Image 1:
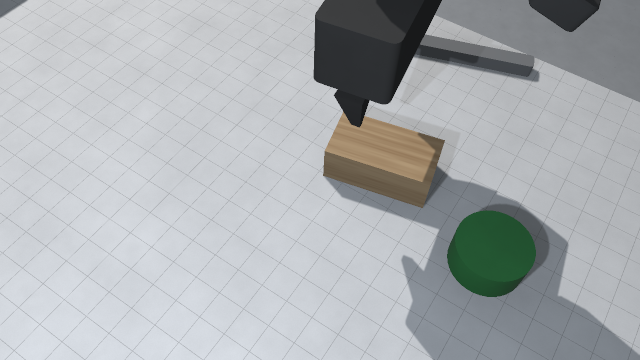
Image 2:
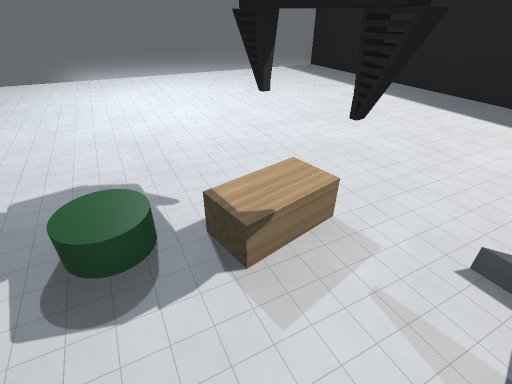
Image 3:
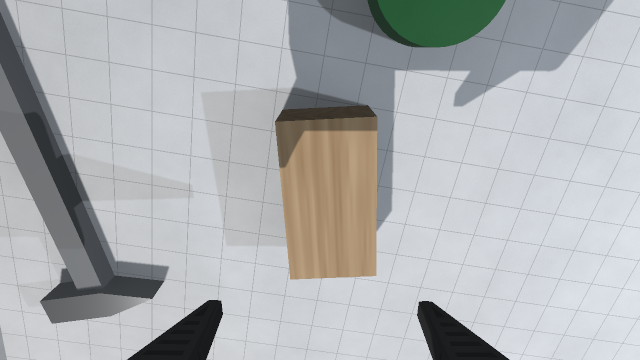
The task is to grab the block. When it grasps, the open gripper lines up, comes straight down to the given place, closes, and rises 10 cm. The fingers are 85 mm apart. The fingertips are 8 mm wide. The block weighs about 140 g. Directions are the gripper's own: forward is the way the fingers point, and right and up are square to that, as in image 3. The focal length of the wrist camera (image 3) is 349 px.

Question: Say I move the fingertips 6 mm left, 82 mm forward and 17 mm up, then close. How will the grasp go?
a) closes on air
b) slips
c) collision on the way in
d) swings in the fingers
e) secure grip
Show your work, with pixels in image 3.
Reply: Open fingertips: (244, 196) and (377, 197)
Their height above the table: 22 mm
Way in: clear.
The fingers overlap it by 18 mm from their tips.
Width at the pads: 55 mm
Once gripped, the pads press on it head-on.
Weight: about 140 g
Center of mass: (329, 192), 3 mm horizontally from the middle of where it's gripped
The pads can hold that.
Answer: e

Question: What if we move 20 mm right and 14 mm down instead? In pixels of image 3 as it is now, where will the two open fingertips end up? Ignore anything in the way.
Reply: (269, 332) and (458, 333)

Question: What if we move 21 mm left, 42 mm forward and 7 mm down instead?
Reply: (204, 264) and (358, 265)

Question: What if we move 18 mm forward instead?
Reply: (232, 280) and (407, 281)

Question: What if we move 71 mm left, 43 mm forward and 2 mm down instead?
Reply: (114, 255) and (267, 255)

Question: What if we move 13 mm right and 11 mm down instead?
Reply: (253, 327) and (443, 328)

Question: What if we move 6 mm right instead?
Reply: (237, 307) and (432, 308)

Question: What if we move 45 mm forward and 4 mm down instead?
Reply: (244, 257) and (396, 257)
